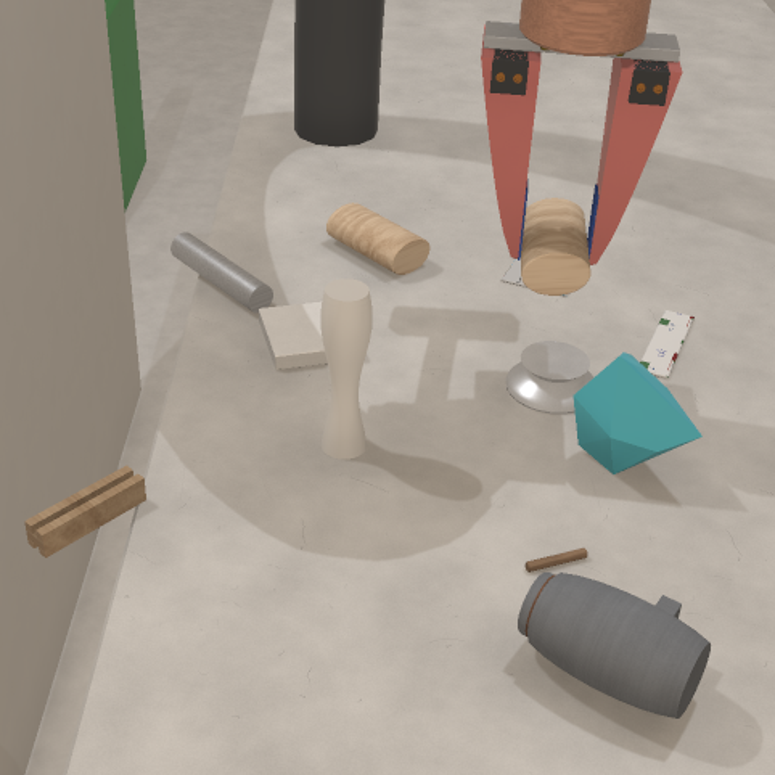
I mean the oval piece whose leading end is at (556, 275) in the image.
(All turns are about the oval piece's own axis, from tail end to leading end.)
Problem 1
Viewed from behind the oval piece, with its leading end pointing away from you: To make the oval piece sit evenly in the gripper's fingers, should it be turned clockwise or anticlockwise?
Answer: Anticlockwise
